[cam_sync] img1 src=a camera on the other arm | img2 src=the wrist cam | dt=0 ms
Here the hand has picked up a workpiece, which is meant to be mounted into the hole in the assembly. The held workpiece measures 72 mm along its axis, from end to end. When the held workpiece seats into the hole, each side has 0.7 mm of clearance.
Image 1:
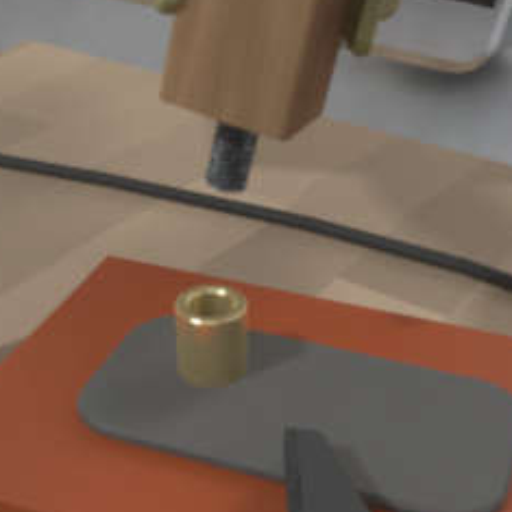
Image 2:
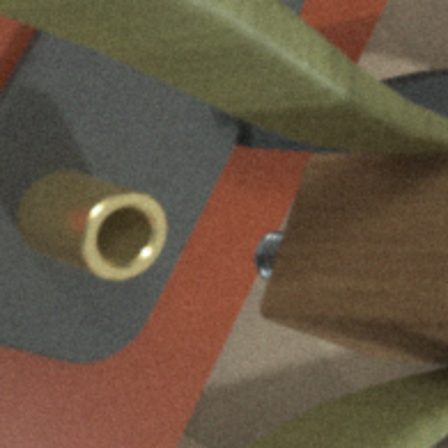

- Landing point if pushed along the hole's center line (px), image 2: [150, 216]
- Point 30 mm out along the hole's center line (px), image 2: [267, 283]
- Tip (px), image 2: [275, 257]
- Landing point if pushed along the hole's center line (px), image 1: [226, 312]

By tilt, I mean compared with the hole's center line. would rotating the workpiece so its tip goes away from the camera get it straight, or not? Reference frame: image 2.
no

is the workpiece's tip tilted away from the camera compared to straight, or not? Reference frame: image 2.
yes
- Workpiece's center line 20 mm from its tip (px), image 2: [374, 260]

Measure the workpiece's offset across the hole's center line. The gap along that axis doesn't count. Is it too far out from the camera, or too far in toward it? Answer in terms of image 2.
Too far out from the camera, 2.4 mm.

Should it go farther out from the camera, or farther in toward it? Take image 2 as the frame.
Farther in toward the camera, 2.4 mm.
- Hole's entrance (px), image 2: [127, 236]
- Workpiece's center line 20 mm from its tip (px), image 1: [250, 76]

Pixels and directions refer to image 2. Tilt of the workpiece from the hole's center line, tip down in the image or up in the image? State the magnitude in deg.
11° down

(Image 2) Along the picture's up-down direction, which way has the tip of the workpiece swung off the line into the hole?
Downward
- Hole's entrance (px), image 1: [211, 302]
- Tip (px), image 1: [225, 185]
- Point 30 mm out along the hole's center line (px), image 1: [208, 163]
